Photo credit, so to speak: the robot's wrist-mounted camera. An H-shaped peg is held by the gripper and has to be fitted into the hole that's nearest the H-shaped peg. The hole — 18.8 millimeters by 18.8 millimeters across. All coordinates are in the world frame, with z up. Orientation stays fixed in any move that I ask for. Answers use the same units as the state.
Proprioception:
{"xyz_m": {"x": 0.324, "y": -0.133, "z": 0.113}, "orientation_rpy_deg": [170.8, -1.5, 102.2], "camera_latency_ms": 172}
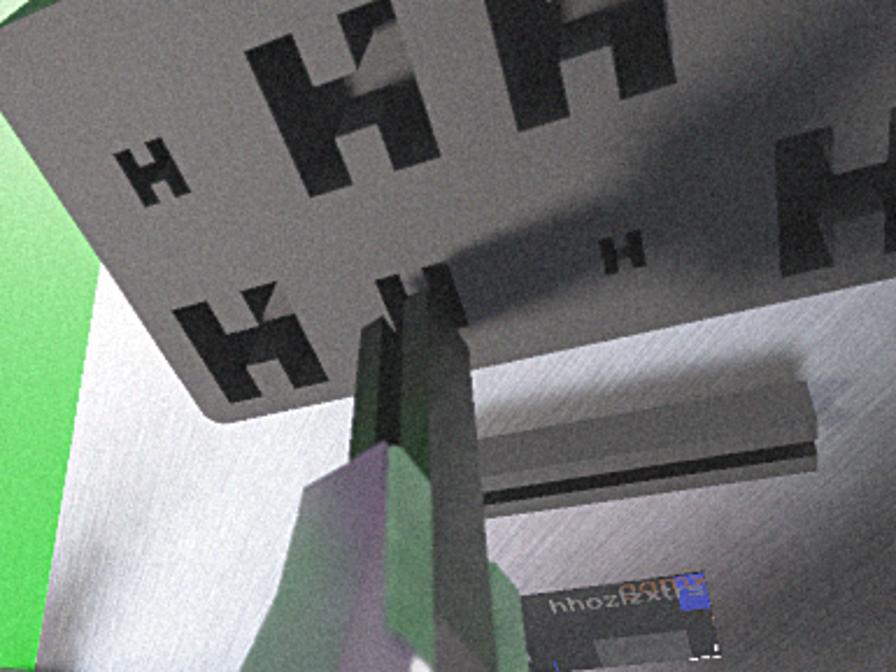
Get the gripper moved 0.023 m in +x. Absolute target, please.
{"x": 0.347, "y": -0.133, "z": 0.113}
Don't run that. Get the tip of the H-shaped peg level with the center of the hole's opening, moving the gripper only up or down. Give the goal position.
{"x": 0.324, "y": -0.133, "z": 0.098}
